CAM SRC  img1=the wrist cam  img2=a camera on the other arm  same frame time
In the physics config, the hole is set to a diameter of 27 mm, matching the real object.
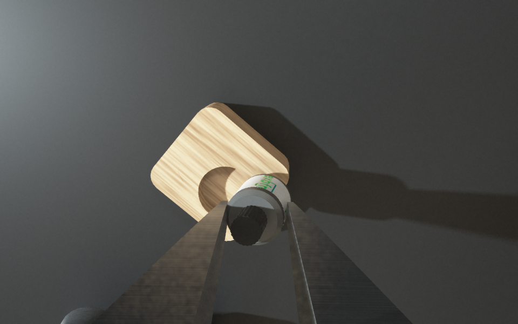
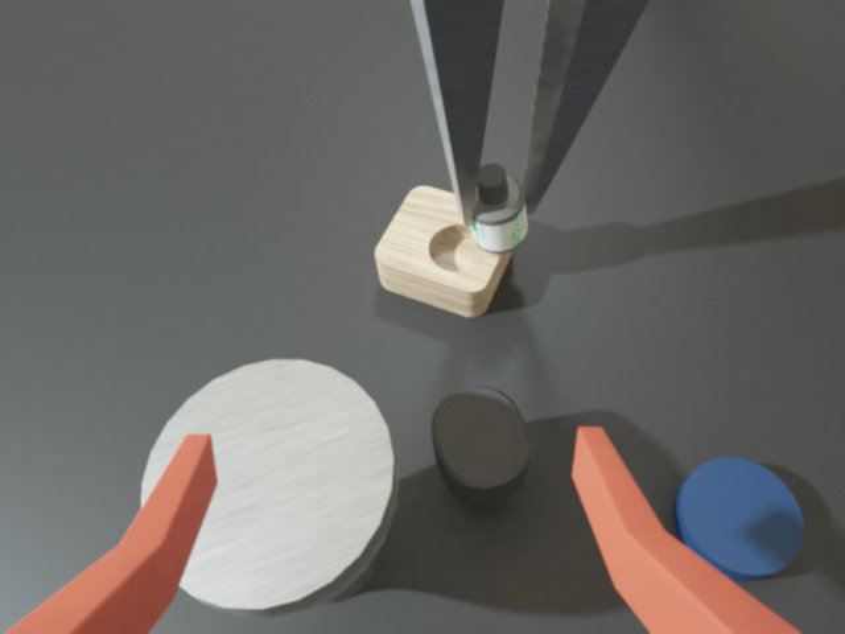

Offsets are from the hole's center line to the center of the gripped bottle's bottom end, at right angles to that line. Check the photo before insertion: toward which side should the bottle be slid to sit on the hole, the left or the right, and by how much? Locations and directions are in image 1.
The left, 18.9 mm

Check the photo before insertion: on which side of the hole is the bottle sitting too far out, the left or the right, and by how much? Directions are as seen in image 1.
The right, 18.9 mm

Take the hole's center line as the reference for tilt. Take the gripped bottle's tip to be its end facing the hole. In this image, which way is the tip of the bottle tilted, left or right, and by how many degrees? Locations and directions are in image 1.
Right, 8 degrees

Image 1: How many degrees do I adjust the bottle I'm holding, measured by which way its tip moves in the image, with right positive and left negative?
-8°

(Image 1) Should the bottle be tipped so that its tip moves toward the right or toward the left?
Its tip should move toward the left.
